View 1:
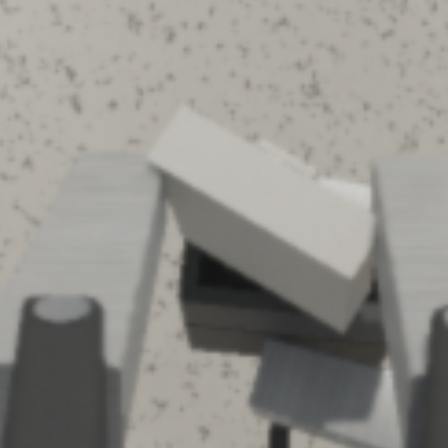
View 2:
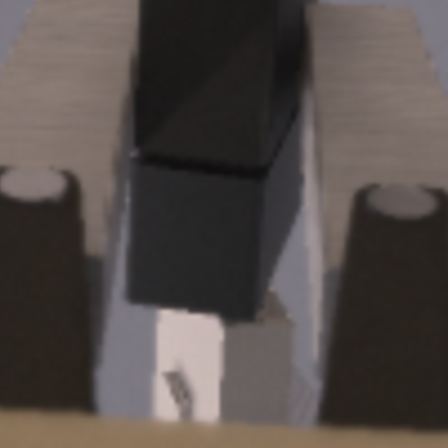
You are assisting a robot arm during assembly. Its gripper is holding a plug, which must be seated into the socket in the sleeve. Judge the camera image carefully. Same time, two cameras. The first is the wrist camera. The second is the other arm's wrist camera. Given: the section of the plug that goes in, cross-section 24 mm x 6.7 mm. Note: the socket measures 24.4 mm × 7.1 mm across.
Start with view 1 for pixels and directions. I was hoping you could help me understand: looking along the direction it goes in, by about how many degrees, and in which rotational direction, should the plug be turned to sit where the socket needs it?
26° counterclockwise
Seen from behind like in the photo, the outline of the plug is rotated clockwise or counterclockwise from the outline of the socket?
clockwise
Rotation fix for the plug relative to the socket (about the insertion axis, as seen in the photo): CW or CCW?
CCW
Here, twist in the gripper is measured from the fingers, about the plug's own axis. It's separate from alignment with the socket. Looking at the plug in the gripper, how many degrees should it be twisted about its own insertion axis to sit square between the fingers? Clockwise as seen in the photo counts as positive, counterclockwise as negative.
-31°
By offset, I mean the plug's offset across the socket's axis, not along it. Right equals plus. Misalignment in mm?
-2 mm
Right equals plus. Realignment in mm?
2 mm
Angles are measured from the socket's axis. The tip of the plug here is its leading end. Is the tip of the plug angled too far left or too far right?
Too far right
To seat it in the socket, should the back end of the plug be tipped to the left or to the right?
right
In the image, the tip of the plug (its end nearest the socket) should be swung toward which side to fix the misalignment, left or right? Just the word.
left
